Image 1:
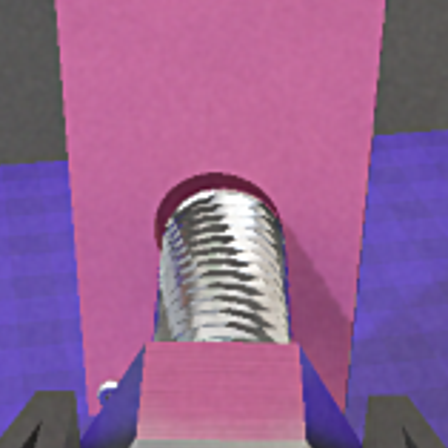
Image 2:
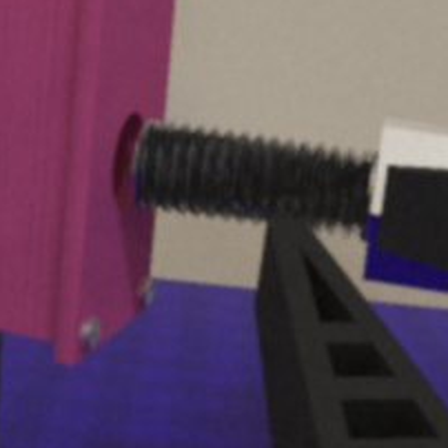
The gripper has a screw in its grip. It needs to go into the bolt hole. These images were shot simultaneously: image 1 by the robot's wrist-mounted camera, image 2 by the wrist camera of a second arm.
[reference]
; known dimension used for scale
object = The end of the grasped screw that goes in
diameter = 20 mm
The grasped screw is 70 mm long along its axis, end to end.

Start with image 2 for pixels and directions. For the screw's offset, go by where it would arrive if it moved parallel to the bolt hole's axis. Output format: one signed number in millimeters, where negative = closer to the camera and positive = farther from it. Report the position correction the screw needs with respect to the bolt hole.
-1.2
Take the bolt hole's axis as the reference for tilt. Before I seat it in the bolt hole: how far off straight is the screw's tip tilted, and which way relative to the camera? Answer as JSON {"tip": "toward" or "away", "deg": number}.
{"tip": "toward", "deg": 4}
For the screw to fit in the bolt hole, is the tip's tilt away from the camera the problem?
No
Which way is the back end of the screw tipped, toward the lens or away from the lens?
Away from the lens
